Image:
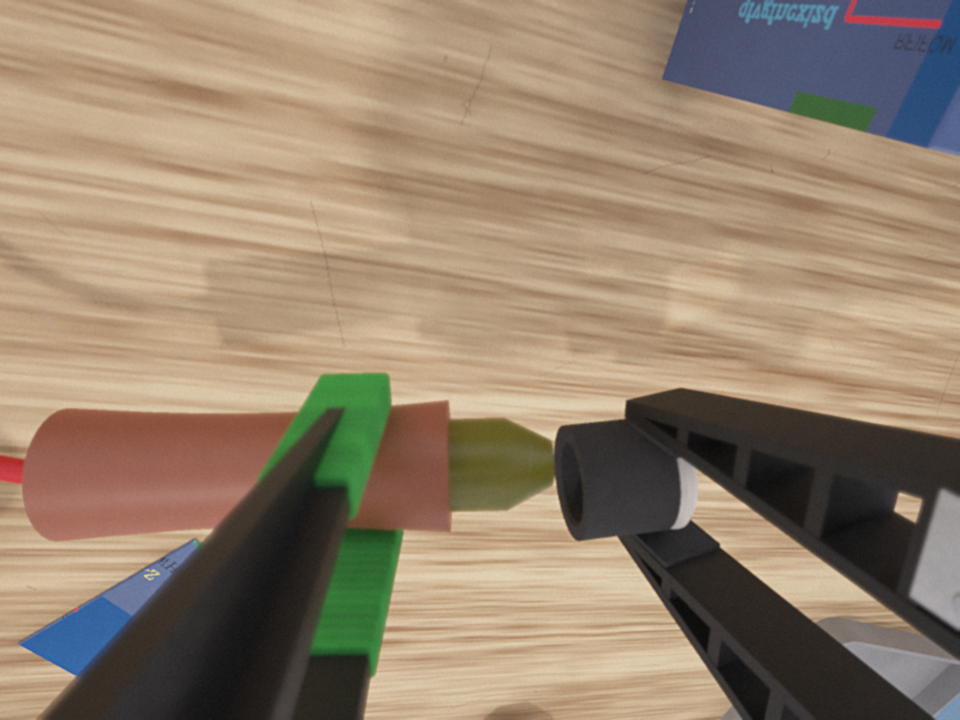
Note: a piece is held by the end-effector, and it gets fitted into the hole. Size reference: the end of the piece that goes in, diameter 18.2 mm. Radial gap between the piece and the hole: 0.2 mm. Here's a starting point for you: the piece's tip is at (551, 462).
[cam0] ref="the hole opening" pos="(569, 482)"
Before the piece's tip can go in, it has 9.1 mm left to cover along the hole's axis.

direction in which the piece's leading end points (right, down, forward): [1.00, -0.02, 0.01]

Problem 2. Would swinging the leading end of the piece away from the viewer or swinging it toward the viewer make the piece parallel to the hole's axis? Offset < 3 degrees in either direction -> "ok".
away

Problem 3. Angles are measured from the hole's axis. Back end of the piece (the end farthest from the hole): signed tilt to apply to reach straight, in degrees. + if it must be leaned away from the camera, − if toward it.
-6.9°
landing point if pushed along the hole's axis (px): (595, 457)
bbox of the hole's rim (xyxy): [558, 442, 582, 523]

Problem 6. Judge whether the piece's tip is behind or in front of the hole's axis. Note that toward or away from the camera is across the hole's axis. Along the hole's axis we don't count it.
in front
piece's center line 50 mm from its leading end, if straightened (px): (291, 491)
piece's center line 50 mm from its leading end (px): (297, 468)

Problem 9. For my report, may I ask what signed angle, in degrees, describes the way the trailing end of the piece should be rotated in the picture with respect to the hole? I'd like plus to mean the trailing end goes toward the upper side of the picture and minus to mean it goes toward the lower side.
-5.1°
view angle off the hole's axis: 74.9 degrees
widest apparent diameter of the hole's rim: 82 px
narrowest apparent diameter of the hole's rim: 21 px
